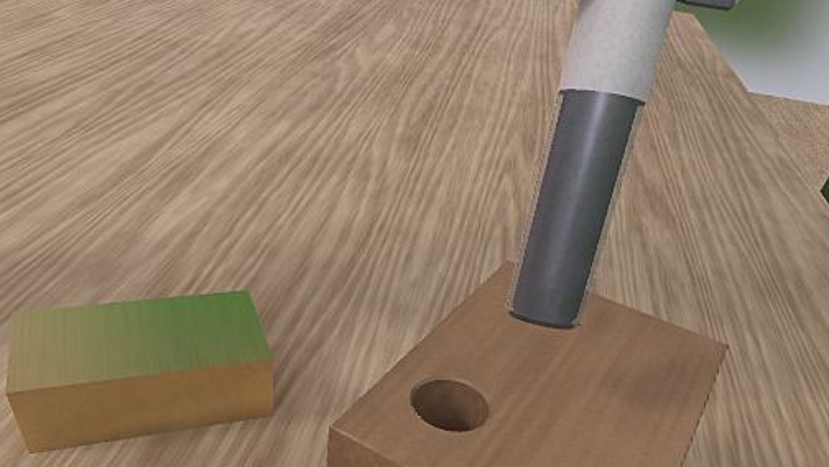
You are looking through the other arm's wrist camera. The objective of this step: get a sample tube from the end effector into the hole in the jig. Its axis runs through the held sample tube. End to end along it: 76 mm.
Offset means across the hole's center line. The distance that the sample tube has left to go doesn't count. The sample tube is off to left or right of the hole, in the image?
Right
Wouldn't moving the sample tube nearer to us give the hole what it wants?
Yes
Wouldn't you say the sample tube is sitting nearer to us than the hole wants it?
No
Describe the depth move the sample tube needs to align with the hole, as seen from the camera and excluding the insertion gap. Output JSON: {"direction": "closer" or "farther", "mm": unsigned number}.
{"direction": "closer", "mm": 7.5}
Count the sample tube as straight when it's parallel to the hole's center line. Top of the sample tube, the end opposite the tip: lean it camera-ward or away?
Camera-ward
